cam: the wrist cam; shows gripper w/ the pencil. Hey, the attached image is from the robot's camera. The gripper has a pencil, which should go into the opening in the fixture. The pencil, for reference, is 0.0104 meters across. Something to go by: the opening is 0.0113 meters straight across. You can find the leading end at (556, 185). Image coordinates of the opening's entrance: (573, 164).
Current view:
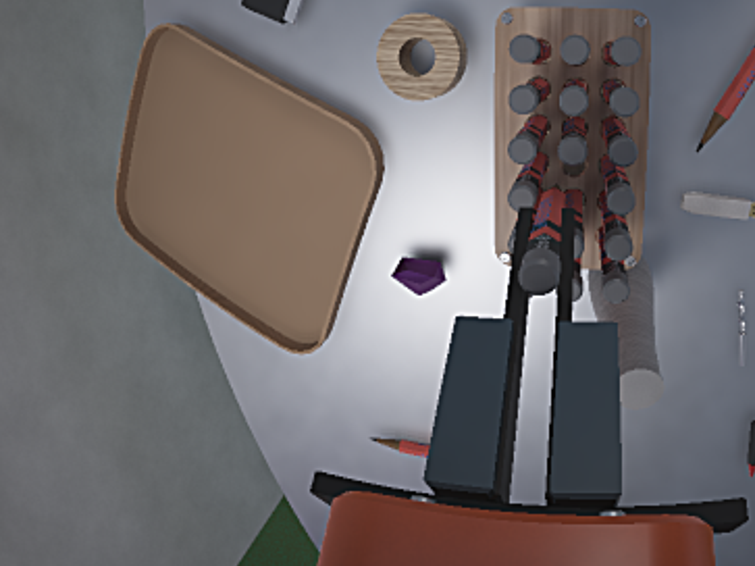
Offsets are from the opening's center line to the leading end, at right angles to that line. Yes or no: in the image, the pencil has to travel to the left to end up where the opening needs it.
No
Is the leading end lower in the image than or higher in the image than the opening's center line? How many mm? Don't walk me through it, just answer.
4.6 mm lower
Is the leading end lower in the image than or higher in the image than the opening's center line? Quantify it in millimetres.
4.6 mm lower
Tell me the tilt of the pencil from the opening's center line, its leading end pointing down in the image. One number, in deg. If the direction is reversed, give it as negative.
0
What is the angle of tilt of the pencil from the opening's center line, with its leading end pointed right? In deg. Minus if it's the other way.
0
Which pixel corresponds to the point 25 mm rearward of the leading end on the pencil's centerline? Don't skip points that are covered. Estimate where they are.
(553, 200)
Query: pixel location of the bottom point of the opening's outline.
(573, 176)
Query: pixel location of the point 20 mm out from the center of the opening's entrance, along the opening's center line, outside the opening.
(573, 173)
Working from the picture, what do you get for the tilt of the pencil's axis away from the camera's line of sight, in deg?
14
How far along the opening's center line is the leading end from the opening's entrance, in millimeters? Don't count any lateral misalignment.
Hard to tell when looking along the axis: roughly 14 to 40 mm. A side view would help.
